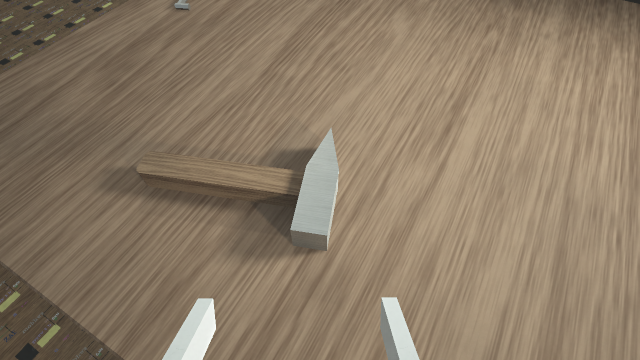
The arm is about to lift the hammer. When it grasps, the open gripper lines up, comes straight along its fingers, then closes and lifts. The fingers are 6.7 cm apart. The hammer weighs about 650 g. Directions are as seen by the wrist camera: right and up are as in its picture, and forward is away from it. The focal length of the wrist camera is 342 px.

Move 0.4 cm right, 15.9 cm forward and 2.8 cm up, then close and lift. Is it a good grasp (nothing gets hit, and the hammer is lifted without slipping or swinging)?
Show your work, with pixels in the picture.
Open fingertips: [276, 208] and [353, 208]
Their height above the table: 1.2 cm
Way in: clear.
The fingers overlap it by 3.5 cm from their tips.
Width at the pads: 3.4 cm
Once gripped, the pads press on it head-on.
Weight: about 650 g
Center of mass: [310, 192]
The pads can hold that.
Answer: Yes

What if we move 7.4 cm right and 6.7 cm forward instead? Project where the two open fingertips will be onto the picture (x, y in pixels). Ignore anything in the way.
[372, 268] and [483, 268]

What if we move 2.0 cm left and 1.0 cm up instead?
[166, 286] and [330, 285]

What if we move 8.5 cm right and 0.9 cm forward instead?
[417, 303] and [572, 302]

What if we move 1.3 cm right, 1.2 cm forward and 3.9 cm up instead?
[253, 213] and [405, 212]

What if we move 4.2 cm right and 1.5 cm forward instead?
[318, 298] and [467, 297]

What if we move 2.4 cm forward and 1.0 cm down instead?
[231, 312] and [371, 311]
